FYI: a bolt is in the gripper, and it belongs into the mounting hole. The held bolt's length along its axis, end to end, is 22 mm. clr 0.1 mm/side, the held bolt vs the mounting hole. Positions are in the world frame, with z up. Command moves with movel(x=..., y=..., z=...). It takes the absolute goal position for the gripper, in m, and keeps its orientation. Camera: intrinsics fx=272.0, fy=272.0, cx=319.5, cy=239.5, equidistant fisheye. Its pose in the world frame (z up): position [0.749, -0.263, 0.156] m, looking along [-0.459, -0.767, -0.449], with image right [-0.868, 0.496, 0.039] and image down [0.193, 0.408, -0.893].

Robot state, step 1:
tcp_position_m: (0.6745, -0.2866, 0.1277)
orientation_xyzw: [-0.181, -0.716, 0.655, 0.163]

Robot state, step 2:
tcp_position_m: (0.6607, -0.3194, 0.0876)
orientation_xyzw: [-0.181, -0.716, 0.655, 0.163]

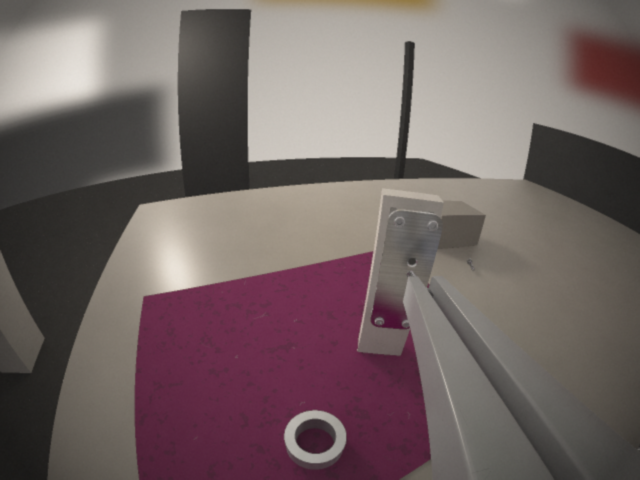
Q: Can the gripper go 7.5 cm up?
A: movel(x=0.6607, y=-0.3194, z=0.1626)

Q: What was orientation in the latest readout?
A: [-0.181, -0.716, 0.655, 0.163]
